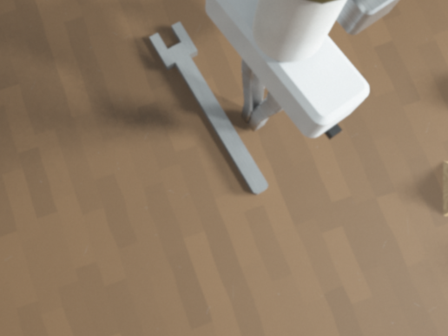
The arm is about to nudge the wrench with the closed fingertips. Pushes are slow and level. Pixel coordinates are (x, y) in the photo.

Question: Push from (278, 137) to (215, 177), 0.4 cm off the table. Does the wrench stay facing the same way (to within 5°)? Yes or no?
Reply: No

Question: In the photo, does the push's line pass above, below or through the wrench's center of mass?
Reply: Below it

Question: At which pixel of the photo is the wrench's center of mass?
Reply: (207, 101)

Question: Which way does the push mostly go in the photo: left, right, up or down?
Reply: left
